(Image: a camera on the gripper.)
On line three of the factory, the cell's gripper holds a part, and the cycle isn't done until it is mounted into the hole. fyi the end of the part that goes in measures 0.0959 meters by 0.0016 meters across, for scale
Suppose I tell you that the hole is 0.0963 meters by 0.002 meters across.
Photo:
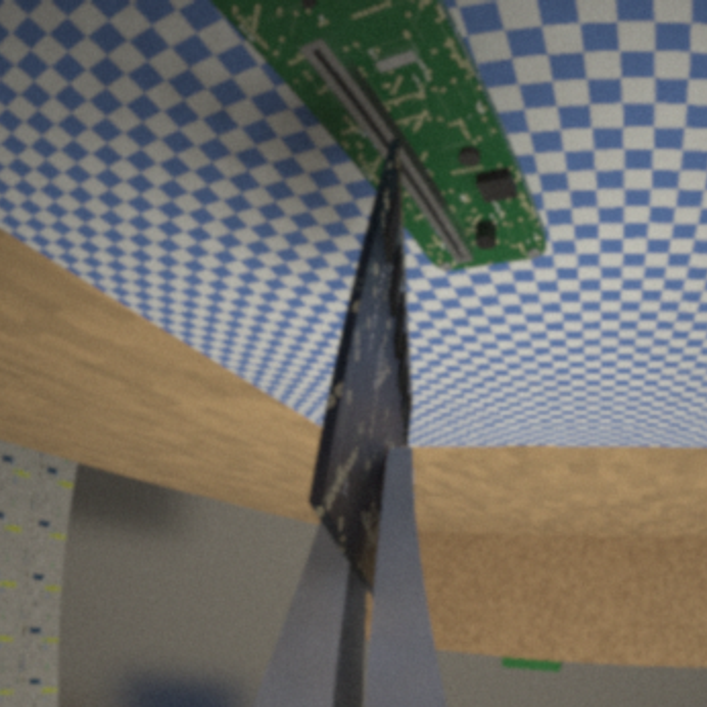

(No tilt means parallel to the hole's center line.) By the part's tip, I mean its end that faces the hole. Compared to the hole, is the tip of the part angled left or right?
Right.
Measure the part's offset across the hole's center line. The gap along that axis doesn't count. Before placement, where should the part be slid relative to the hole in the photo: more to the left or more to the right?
It should be slid more to the left.
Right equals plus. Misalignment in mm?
4.7 mm
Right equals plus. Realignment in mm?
-4.7 mm
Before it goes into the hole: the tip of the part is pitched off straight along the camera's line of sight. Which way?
Away from the lens
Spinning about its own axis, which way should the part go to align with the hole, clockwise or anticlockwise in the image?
It should go anticlockwise.
